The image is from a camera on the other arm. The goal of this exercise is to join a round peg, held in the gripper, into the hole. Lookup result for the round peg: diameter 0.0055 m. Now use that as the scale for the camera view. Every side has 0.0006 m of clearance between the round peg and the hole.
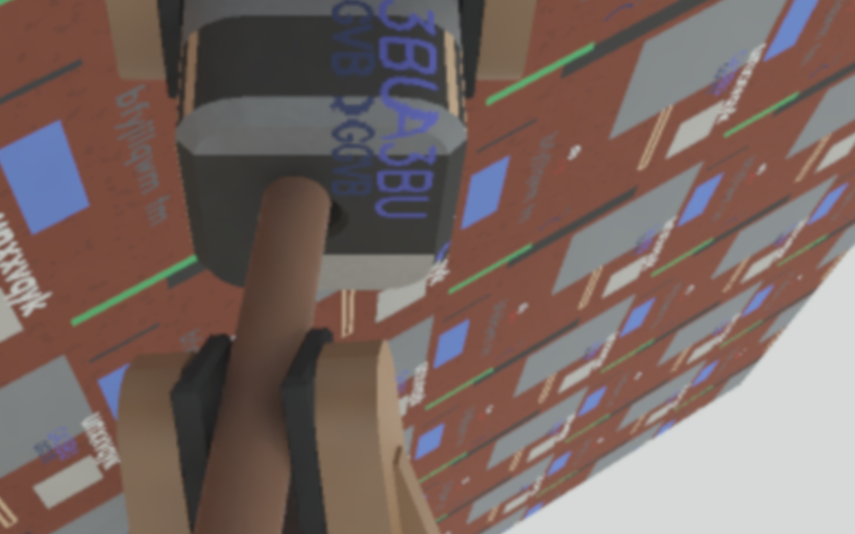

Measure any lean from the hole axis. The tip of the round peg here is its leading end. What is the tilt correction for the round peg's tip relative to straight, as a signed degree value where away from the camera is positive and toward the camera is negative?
-17°
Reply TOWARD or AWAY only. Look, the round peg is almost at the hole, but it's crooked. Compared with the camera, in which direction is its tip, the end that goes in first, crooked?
AWAY
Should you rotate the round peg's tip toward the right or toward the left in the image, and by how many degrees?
Toward the left, 6°
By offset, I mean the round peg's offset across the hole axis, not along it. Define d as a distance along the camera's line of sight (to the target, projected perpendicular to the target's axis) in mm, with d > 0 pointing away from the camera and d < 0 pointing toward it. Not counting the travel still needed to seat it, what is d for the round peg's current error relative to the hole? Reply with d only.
-5.9
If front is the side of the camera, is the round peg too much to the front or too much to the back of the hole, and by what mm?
Too much to the front, 5.9 mm.
